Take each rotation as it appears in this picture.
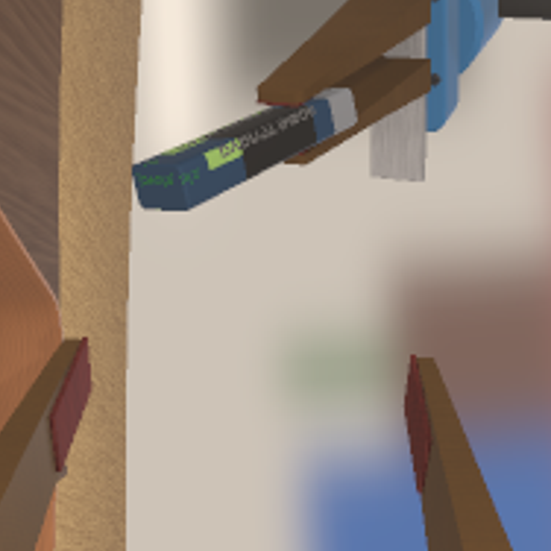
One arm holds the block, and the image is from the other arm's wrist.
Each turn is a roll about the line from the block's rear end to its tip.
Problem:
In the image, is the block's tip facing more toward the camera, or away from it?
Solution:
Toward

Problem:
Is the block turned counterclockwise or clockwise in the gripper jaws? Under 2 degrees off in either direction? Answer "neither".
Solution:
Counterclockwise
